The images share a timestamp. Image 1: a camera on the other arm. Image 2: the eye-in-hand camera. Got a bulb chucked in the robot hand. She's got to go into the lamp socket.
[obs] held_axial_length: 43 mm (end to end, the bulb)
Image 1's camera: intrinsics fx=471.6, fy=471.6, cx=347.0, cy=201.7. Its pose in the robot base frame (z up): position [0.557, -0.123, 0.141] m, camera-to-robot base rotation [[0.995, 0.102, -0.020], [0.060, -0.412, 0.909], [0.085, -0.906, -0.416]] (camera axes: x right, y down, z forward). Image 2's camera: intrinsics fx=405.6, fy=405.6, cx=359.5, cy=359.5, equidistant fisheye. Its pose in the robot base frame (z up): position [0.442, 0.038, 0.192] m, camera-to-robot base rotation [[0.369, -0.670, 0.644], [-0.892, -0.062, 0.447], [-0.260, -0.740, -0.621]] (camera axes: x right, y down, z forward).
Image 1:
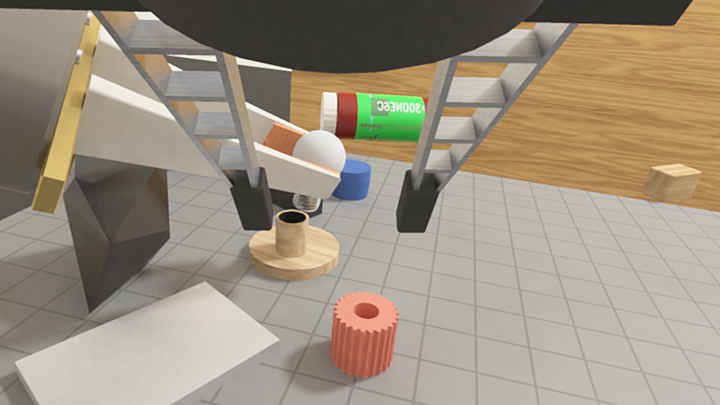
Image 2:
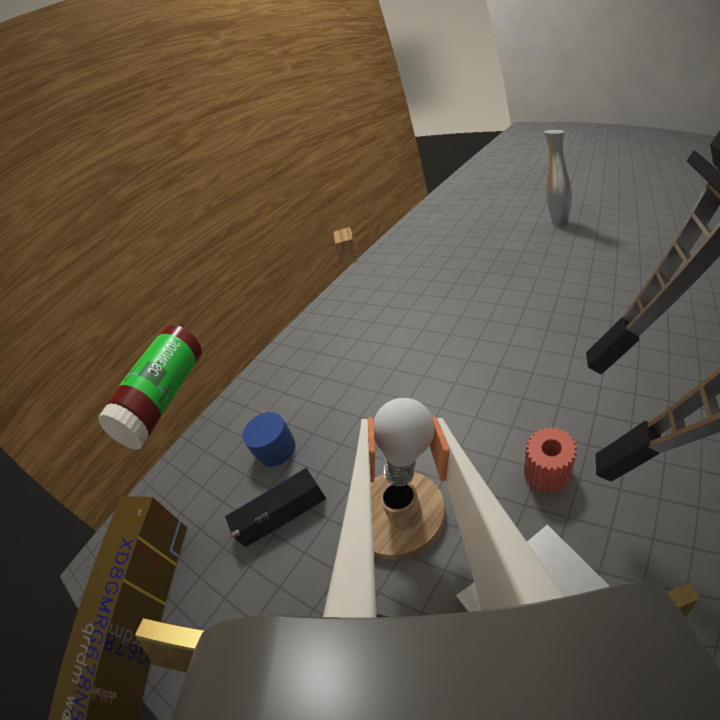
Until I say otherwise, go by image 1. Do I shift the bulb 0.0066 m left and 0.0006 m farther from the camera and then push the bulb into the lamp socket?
Not yet. Tilt the bulb's upper end 10° left and 13° farther from the camera, pivoting on its leading end. Then make that move, and slide it straight in.
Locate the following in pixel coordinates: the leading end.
x=305, y=204
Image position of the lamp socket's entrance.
x=292, y=217
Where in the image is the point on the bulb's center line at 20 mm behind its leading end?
x=314, y=173
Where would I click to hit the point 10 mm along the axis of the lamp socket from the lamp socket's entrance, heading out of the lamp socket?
x=293, y=200
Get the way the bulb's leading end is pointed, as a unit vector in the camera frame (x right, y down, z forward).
[-0.27, 0.77, 0.58]
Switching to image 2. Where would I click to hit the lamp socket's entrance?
x=398, y=495
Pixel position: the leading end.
x=398, y=475
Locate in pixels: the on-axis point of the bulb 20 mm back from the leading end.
x=401, y=445
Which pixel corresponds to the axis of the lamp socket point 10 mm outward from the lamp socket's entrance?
x=394, y=485
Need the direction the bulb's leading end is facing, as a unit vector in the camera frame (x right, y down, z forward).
[0.00, 0.83, 0.55]
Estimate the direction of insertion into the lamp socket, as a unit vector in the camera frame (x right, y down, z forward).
[0.26, 0.74, 0.62]
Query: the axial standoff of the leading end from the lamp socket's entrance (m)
0.0082
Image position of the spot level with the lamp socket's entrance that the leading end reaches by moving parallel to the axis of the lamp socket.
x=402, y=484
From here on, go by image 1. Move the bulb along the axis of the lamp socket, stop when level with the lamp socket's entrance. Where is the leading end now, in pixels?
x=304, y=218
